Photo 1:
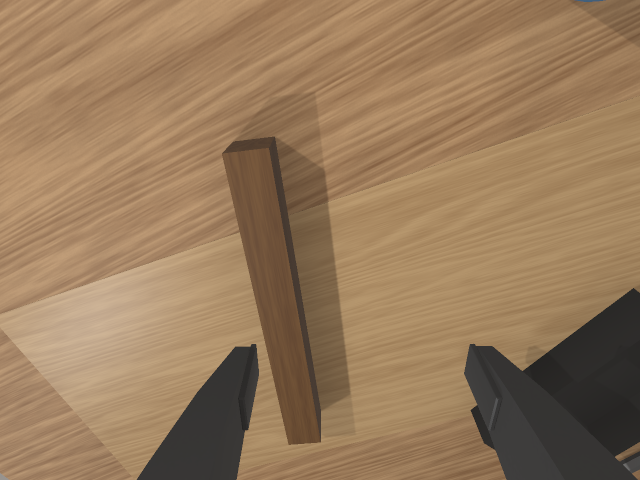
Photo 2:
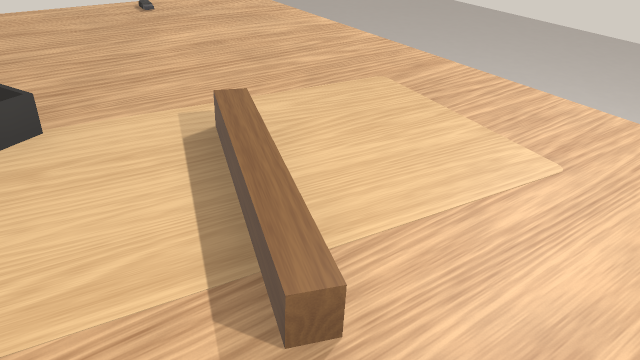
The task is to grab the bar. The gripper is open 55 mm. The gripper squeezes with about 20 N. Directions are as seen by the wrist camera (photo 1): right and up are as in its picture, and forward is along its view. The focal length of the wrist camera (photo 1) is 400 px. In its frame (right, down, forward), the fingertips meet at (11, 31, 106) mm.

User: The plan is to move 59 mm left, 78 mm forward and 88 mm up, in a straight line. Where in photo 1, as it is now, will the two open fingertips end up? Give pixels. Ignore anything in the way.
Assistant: (155, 118) and (274, 117)

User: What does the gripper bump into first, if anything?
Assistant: Nothing
